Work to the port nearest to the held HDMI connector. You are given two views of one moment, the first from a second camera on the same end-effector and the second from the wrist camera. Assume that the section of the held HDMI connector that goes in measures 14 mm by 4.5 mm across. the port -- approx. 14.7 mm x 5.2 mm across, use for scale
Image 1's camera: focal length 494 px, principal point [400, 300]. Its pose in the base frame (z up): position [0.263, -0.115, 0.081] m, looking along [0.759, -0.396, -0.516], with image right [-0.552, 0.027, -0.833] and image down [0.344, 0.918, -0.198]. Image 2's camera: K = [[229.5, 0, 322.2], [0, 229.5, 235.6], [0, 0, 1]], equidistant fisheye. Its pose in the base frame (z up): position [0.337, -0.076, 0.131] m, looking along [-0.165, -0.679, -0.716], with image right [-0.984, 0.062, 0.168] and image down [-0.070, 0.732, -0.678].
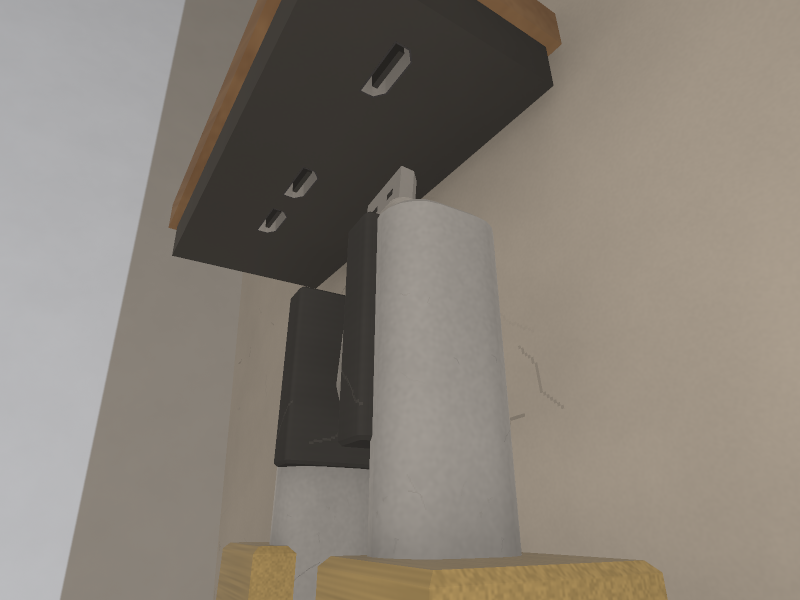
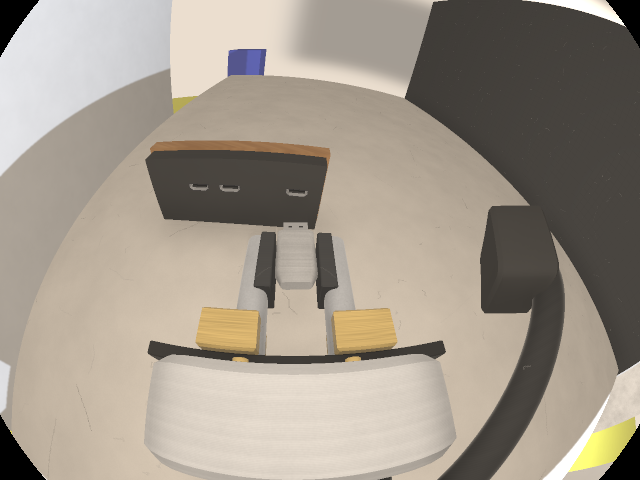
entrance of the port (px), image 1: [387, 73]
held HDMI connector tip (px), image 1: [393, 190]
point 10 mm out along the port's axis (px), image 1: [388, 107]
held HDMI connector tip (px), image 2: [295, 225]
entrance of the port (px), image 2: [296, 193]
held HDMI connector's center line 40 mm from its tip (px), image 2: [296, 277]
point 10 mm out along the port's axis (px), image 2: [296, 202]
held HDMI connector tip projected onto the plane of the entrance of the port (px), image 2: [296, 194]
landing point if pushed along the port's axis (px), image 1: [390, 75]
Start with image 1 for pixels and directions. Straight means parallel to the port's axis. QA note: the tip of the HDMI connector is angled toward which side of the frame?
Right
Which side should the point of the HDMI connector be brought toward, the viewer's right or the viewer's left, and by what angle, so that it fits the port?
The viewer's left, 5°
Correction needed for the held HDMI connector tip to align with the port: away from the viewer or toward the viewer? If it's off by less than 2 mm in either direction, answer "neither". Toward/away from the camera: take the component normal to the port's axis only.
neither
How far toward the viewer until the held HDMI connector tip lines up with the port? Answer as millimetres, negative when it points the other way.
0
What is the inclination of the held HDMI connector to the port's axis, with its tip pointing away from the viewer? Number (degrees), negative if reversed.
4
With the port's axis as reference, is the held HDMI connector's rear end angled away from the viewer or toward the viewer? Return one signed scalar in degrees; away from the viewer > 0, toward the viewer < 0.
-4
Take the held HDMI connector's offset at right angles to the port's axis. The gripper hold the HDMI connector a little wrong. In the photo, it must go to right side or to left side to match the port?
Left side
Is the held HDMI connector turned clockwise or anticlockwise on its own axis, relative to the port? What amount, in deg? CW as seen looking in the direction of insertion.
anticlockwise, 4°
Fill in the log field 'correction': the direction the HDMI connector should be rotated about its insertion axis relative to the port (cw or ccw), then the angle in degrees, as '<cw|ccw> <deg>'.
cw 4
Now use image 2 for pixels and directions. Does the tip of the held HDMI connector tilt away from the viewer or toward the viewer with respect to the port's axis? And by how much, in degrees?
away, 7°
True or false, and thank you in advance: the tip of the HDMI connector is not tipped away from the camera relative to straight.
False
